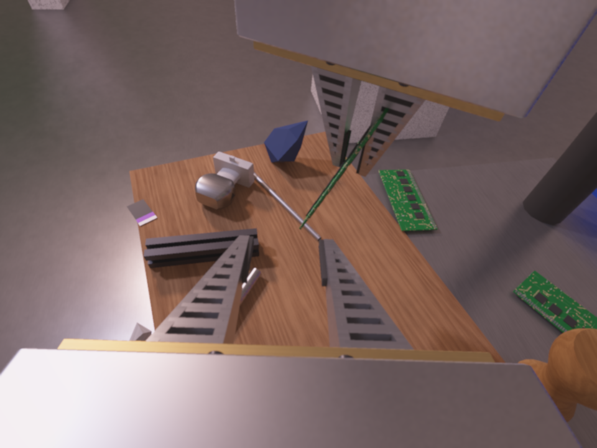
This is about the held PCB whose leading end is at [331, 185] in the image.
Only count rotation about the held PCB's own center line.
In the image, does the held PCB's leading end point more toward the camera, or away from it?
Toward

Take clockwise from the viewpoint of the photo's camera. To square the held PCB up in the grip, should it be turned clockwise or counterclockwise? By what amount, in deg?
19° counterclockwise

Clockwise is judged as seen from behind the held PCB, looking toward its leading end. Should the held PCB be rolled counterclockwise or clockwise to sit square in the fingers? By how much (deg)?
19° clockwise
